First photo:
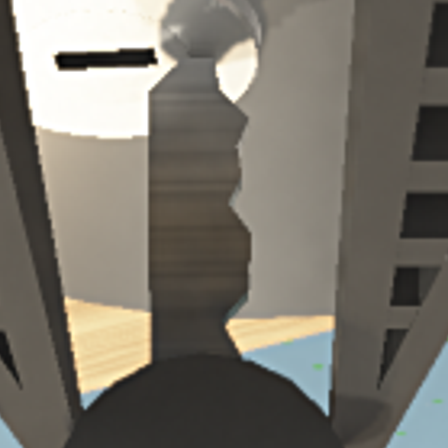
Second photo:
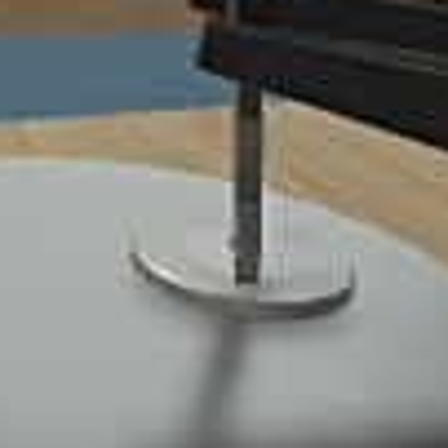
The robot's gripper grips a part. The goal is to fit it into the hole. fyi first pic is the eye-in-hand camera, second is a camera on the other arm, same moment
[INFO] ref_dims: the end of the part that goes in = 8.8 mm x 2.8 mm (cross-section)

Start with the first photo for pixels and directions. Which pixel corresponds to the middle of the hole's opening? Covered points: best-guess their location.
(105, 59)
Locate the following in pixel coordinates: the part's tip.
(198, 64)
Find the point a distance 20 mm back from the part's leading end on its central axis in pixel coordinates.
(201, 284)
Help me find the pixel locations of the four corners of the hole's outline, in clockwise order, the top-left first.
(50, 52), (154, 46), (159, 65), (57, 71)
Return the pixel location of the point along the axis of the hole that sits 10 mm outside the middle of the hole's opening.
(103, 161)
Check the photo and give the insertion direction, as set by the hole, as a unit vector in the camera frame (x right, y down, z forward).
[-0.01, -0.96, 0.29]
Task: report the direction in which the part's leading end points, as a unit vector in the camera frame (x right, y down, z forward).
[-0.02, -0.99, 0.16]
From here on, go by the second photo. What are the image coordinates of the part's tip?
(246, 278)
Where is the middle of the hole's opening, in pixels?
(244, 253)
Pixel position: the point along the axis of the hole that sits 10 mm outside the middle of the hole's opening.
(256, 176)
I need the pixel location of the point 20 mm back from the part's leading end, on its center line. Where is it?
(247, 115)
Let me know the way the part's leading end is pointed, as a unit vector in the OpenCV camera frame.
[0.03, 0.96, 0.27]
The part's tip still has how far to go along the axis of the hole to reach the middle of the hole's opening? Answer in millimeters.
0.4 mm
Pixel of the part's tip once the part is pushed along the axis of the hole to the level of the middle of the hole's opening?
(246, 280)
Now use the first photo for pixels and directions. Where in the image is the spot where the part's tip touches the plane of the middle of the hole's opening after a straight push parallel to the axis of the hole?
(198, 60)
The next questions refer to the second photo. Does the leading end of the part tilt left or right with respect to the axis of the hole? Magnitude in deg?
8 degrees right
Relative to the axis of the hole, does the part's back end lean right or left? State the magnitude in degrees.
8 degrees left
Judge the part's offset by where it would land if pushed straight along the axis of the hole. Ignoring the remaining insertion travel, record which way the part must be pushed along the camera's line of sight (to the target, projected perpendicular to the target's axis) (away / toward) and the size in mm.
Away, 8.1 mm
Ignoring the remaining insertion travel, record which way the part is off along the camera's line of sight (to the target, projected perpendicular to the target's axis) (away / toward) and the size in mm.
Toward, 8.1 mm
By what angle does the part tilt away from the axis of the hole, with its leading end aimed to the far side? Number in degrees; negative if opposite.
1
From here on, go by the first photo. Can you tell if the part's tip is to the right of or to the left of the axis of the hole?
Right
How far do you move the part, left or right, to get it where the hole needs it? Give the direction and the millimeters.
8.1 mm left
